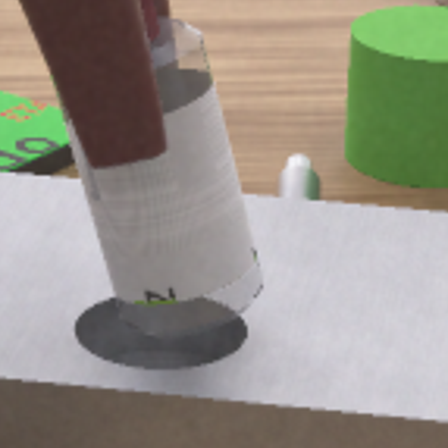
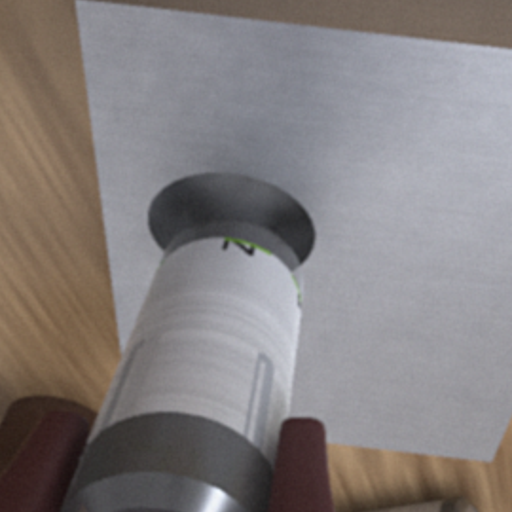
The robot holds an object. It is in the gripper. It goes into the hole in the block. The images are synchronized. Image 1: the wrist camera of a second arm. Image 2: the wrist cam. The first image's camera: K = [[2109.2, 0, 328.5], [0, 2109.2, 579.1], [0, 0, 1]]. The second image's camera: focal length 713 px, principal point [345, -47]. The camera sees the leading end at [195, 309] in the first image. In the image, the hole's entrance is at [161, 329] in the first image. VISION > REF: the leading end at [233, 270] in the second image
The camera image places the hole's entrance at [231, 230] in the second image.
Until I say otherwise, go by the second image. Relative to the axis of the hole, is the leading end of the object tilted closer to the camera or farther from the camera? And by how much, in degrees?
15° farther
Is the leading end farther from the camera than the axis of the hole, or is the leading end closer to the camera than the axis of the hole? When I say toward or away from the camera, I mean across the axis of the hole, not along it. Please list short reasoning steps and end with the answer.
The second image: leading end at [233, 270], hole at [231, 230]
The first image: leading end at [195, 309], hole at [161, 329]
Let g be the gap along the axis, d the offset away from the second image's camera, and s the offset to the right in the second image
s ≈ 1.7 mm
In the second image it looks 5.7 mm out along the axis: 0.81 g + 0.58 d - 0.01 s = 5.7
In the first image it looks 5.3 mm across the axis (right is positive): 0.95 d + 0.3 s = 5.3
Solving: g = 3.4 mm, d = 5.0 mm
So: Farther
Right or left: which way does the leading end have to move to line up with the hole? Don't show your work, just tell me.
Left
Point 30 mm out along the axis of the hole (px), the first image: [161, 146]
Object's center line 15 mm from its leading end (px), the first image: [171, 220]
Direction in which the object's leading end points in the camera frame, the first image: [0.21, 0.83, 0.51]
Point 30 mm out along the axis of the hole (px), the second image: [183, 437]
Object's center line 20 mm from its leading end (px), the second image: [205, 378]
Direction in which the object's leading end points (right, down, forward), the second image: [0.03, -0.29, 0.96]
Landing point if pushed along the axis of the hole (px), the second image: [237, 251]
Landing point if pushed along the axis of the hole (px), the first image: [195, 329]
